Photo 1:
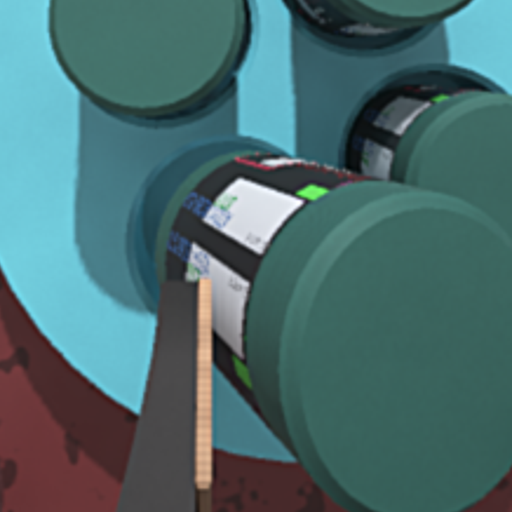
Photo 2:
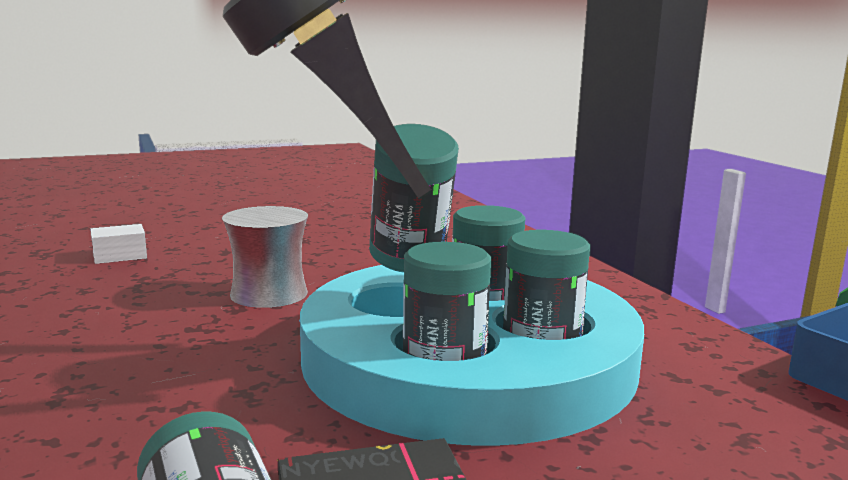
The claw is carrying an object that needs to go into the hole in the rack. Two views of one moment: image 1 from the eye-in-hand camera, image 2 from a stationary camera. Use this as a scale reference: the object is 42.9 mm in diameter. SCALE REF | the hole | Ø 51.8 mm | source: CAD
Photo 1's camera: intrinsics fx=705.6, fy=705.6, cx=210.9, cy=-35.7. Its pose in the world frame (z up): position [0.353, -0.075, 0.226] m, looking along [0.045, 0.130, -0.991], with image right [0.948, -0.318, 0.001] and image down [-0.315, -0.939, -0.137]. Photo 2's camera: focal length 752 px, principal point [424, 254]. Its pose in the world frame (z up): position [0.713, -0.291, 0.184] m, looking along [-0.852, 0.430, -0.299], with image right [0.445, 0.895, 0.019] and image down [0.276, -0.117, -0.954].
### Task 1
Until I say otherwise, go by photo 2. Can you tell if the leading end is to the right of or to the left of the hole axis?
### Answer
Right
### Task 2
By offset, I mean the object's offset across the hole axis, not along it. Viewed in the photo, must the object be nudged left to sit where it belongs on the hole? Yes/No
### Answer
Yes
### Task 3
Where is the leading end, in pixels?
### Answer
[407, 252]
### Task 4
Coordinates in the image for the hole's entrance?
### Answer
[396, 298]
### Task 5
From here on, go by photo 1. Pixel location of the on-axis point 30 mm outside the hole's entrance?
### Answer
[233, 274]
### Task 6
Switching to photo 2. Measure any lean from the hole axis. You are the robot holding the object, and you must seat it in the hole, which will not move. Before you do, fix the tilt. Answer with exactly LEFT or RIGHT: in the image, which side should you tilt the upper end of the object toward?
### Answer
LEFT
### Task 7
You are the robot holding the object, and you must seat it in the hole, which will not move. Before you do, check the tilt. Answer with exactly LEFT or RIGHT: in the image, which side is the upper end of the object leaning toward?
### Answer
RIGHT
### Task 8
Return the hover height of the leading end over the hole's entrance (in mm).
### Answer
29 mm
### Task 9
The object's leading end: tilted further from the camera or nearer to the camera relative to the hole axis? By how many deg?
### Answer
Further, 18.0°
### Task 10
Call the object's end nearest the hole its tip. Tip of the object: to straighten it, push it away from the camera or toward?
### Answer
Toward
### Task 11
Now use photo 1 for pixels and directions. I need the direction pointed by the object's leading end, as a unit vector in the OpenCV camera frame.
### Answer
[-0.32, 0.16, 0.94]
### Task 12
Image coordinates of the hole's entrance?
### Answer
[229, 240]
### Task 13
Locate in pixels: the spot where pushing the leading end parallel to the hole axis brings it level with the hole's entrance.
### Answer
[239, 218]
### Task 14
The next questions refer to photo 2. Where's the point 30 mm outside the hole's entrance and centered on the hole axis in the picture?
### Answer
[396, 249]
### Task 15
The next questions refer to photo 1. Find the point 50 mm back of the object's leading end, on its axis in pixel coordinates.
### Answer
[355, 312]
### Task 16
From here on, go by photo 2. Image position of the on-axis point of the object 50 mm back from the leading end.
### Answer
[414, 174]
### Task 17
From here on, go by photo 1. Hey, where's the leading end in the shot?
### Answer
[244, 246]
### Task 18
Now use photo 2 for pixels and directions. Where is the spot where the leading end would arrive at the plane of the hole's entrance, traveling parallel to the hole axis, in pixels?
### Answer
[406, 299]
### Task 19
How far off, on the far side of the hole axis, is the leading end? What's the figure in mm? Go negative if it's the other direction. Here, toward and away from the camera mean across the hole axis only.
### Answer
-2
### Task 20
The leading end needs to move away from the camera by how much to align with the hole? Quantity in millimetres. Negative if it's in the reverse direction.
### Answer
2
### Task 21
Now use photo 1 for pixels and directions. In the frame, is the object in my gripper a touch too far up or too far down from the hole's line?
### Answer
up
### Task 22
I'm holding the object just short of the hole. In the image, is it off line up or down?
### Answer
up
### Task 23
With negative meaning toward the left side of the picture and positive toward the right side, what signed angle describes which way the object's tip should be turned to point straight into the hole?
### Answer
+18.3°
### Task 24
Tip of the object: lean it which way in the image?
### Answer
Right
